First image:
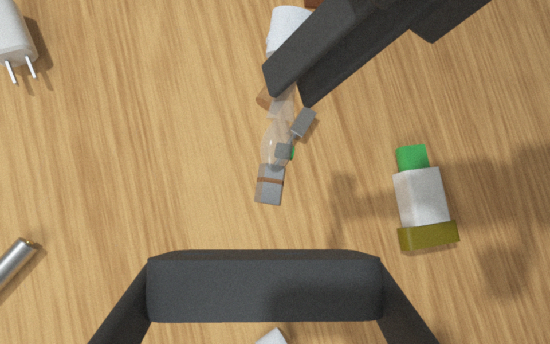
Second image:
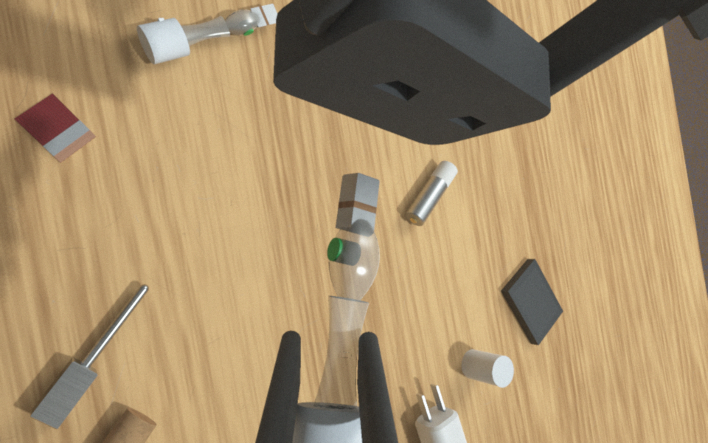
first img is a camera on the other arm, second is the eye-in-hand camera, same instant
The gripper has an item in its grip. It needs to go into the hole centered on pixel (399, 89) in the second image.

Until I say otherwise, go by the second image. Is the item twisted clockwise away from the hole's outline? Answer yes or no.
No
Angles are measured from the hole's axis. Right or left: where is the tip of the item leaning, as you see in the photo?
right
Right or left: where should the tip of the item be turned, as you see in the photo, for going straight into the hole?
left
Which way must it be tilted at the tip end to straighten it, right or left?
left
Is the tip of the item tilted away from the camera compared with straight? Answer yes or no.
yes
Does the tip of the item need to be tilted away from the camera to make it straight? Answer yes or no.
no
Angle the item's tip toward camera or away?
toward
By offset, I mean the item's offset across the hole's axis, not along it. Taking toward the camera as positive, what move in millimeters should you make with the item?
18.0 mm
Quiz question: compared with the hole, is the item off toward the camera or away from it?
Away from it
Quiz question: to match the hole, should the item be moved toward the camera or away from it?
Toward it
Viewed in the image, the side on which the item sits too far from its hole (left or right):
Left
